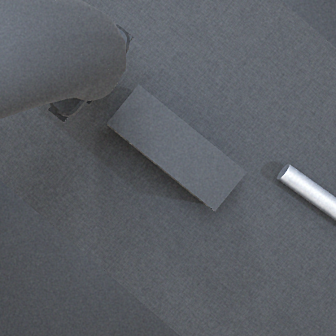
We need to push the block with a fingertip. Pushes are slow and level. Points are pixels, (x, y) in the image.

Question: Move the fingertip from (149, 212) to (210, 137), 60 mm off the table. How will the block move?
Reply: It slides, and turns counterclockwise by about 45° (seen from above).
